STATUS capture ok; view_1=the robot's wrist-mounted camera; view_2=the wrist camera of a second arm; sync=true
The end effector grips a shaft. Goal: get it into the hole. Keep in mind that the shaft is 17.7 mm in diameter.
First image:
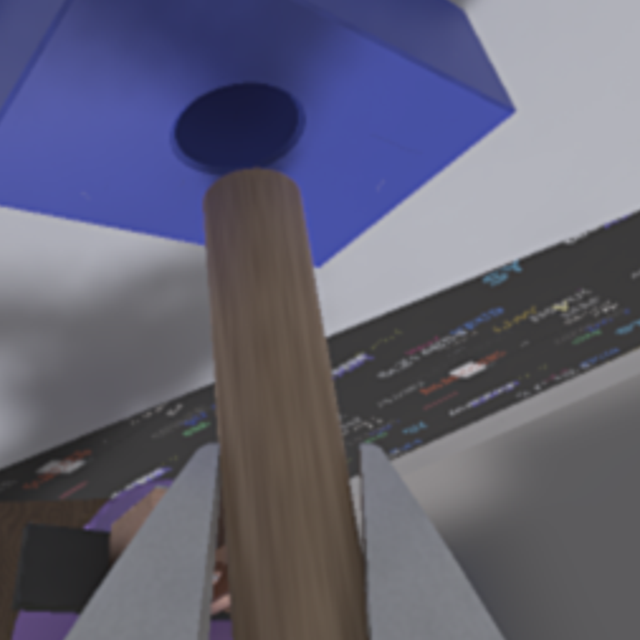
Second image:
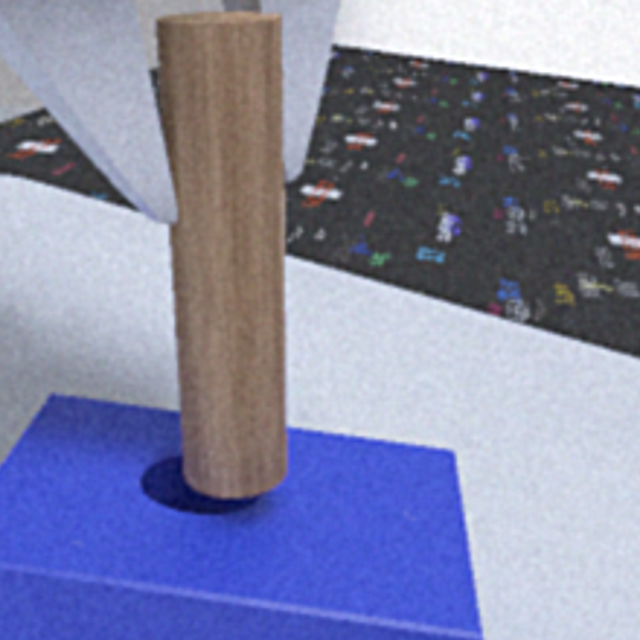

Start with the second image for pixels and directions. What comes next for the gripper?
Tilt the shaft's back end 7° right, pivoting on its tip. Shift the shaft 6.0 mm left and 8.6 mm away from the camera. Then slide it straight in.
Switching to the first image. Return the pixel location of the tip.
[252, 201]
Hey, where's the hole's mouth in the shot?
[239, 132]
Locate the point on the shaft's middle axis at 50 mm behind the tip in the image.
[285, 482]
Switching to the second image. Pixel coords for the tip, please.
[235, 470]
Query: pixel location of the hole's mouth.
[200, 479]
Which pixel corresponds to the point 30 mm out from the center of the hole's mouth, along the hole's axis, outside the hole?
[214, 326]
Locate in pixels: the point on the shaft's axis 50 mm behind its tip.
[224, 178]
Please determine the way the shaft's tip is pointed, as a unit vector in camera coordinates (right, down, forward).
[0.02, 0.90, 0.44]
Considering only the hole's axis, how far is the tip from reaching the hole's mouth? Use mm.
7.5 mm
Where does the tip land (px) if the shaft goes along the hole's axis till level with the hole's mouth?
[231, 507]
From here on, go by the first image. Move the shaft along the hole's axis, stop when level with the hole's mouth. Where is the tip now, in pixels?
[244, 168]
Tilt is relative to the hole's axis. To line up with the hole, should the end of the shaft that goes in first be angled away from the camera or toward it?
toward
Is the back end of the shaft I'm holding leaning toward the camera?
Yes.
